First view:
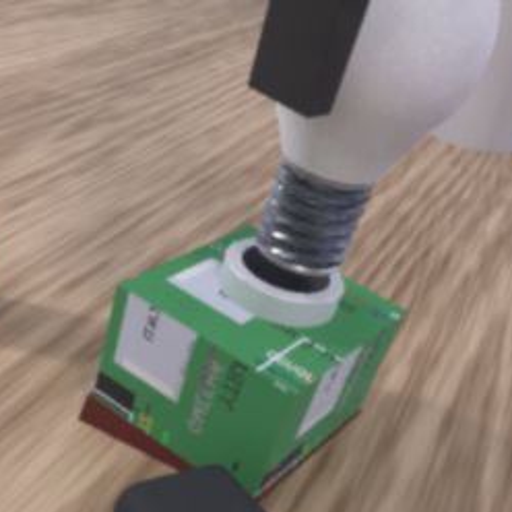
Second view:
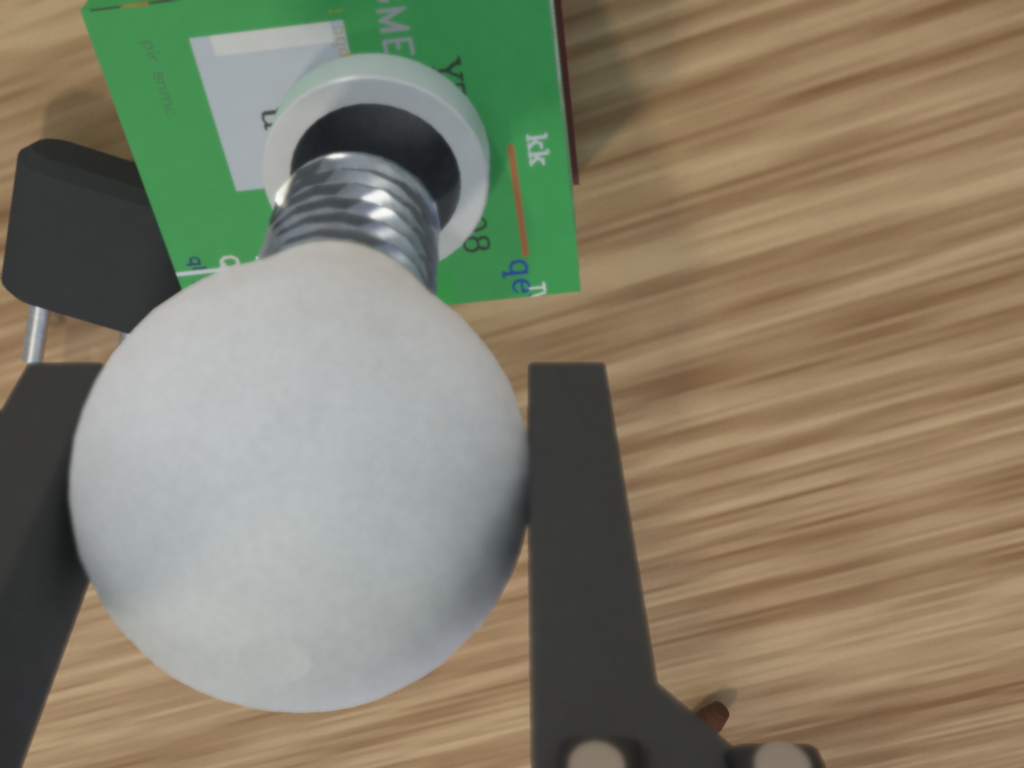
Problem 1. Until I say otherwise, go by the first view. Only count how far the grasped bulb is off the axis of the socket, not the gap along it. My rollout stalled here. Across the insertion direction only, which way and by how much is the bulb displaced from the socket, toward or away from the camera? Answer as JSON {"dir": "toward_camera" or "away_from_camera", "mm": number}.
{"dir": "toward_camera", "mm": 3.7}

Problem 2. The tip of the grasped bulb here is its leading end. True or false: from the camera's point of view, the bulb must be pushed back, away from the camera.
True

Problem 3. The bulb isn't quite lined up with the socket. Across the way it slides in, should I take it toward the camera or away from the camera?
away

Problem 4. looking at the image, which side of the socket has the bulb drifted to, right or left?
right

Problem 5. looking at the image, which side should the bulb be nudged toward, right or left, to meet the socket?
left
